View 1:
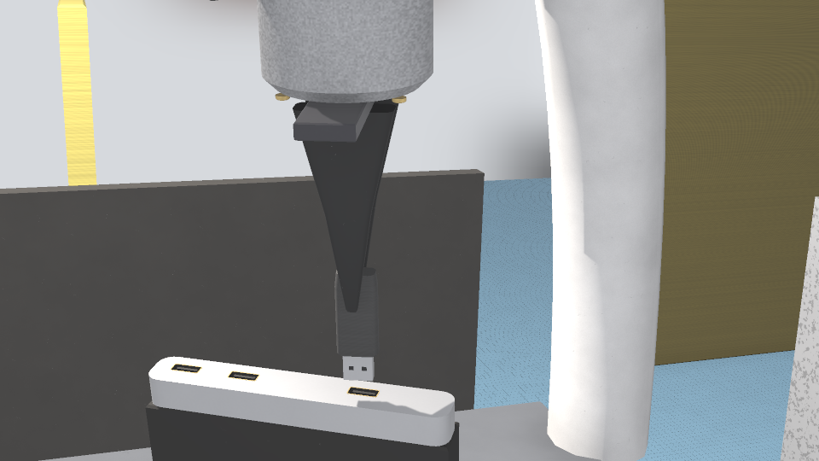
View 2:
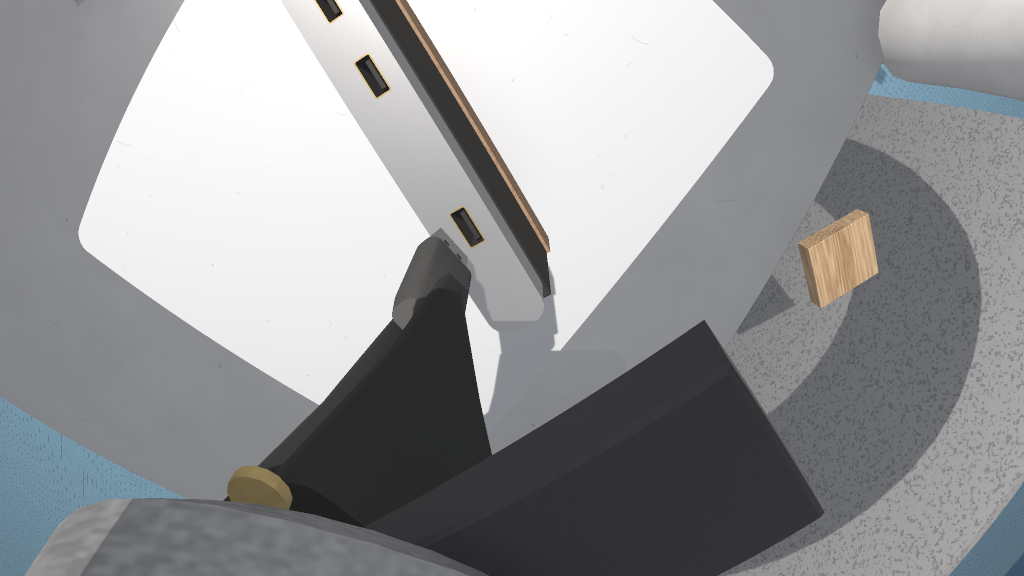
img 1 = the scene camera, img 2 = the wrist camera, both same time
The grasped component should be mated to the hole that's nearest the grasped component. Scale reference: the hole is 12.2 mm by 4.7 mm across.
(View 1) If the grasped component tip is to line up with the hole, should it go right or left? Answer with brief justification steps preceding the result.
Tip at (358, 377), hole at (363, 392)
Gap along the axis ≈ 9.9 mm
Pushed straight in, it lands at (359, 398)
Its miss has a component of 3.8 px left
Scale that way ≈ 2.44 px/mm
Offset = 3.8 / 2.44 = 1.6 mm
=> Right
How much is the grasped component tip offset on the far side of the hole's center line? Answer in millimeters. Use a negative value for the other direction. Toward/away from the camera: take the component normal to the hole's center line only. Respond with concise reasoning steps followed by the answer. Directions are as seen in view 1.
View 1: tip at (358, 377), hole at (363, 392)
View 2: tip at (449, 247), hole at (467, 227)
Let g be the gap along the axis, d the offset away from view 1's camera, and s the offset to the right in view 1
s ≈ -1.6 mm
In view 1 it looks 5.7 mm out along the axis: 0.85 g + 0.53 d = 5.7
In view 2 it looks 6.9 mm out along the axis: 0.34 g - 0.85 d + 0.4 s = 6.9
Solving: g = 9.8 mm, d = -5.0 mm
=> -5.0
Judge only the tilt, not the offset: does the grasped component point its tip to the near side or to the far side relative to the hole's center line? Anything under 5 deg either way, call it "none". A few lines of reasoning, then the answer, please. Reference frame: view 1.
If it were straight, the grasped component would be seen about 59° from end-on
It's seen about 59° from end-on
Its back end leans 59 - 59 = 0°
=> none
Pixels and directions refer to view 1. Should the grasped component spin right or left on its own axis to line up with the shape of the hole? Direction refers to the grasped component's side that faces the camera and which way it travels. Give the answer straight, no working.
Left
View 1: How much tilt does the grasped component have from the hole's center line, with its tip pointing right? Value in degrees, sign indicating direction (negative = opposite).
-1
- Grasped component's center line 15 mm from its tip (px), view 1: (357, 345)
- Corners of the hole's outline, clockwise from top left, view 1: (350, 387), (379, 390), (375, 396), (347, 393)
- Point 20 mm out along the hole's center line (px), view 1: (361, 349)
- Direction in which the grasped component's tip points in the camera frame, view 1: [0.00, 0.92, 0.39]
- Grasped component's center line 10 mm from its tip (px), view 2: (444, 260)
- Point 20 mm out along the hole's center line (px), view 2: (460, 251)
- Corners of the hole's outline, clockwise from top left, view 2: (450, 214), (463, 206), (484, 240), (471, 247)
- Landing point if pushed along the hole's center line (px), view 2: (453, 235)
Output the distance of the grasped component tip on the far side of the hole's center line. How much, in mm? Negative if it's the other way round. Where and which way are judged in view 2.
3.9
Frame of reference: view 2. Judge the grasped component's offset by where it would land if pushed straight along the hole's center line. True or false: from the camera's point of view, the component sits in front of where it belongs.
False
